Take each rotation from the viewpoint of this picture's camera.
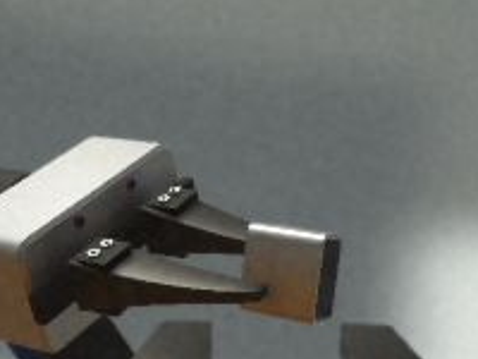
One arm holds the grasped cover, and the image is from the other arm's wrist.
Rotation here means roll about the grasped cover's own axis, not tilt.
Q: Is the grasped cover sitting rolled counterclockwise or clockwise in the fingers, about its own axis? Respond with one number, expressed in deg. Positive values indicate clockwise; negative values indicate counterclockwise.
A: 28
